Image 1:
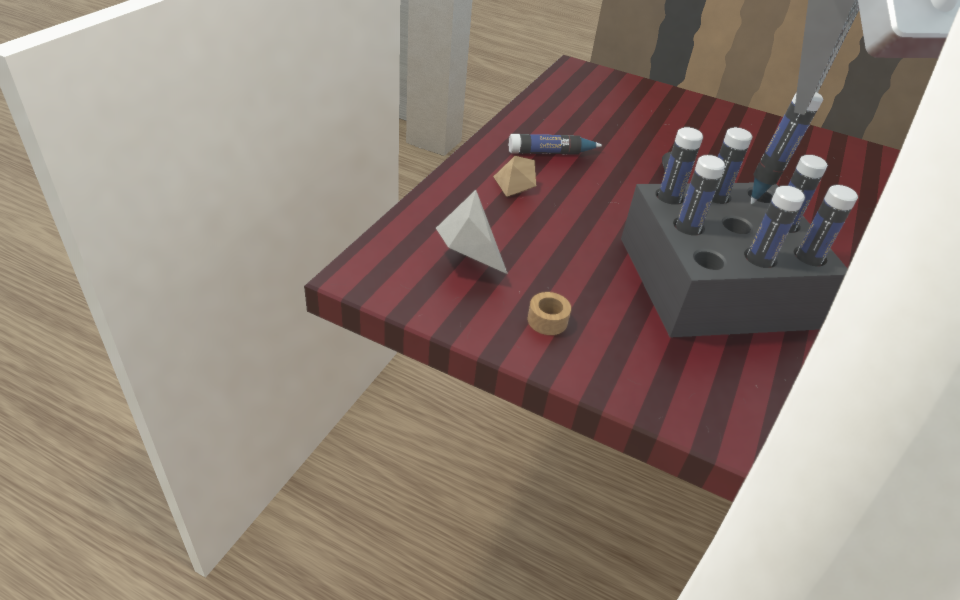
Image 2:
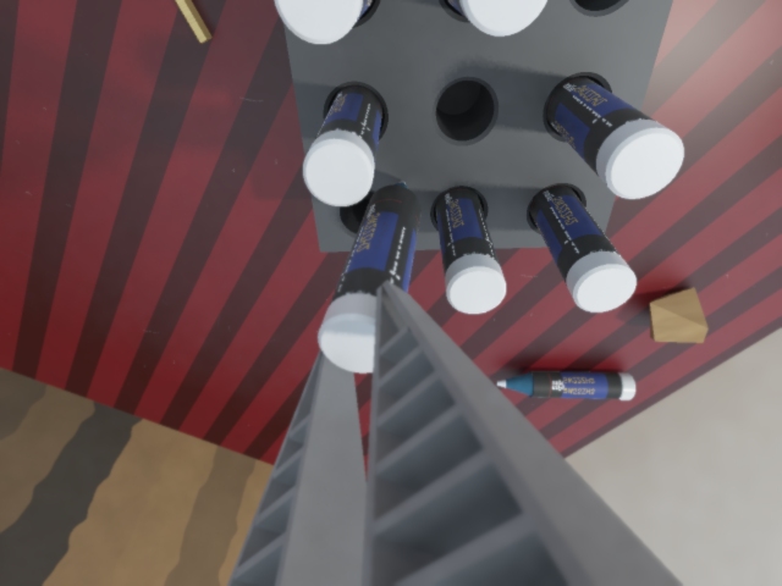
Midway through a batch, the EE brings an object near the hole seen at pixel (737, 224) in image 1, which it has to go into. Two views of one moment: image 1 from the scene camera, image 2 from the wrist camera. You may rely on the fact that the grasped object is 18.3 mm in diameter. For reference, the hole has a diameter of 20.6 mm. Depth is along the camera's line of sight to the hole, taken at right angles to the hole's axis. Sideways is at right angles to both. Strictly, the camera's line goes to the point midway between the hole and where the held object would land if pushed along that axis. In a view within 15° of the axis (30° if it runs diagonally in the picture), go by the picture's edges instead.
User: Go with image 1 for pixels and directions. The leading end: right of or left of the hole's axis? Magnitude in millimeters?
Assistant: Right, 4 mm
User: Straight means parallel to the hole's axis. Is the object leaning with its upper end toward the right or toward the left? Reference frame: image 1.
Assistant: Its upper end is leaning toward the right.
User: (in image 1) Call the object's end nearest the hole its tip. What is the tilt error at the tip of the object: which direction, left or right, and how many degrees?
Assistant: Left, 5°
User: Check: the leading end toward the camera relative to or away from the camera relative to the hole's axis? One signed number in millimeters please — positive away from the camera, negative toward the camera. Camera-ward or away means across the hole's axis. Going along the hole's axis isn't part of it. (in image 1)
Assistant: +33
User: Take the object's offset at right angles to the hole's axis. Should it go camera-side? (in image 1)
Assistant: Yes.
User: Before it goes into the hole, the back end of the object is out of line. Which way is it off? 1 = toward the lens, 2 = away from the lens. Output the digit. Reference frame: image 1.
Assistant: 2
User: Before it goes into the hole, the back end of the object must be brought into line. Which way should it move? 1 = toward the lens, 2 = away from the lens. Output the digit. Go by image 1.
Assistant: 1
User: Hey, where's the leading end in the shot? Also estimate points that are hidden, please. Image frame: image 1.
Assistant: (751, 203)
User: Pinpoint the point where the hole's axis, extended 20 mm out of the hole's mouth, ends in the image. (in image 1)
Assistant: (746, 202)
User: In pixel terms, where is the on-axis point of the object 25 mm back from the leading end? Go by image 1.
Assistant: (766, 175)
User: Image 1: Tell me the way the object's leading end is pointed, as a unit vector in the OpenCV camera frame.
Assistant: [-0.19, 0.74, 0.64]
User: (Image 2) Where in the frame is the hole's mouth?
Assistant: (465, 112)
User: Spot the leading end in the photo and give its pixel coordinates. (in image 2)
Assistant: (402, 182)
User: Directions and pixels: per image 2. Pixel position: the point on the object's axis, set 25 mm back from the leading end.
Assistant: (394, 212)
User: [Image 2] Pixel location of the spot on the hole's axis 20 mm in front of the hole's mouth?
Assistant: (472, 130)
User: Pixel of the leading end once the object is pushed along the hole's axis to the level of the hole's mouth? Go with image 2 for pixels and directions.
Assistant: (402, 181)
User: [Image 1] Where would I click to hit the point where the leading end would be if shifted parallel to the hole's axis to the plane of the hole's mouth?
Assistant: (750, 205)
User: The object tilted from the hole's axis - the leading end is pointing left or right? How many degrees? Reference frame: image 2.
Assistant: Right, 6°
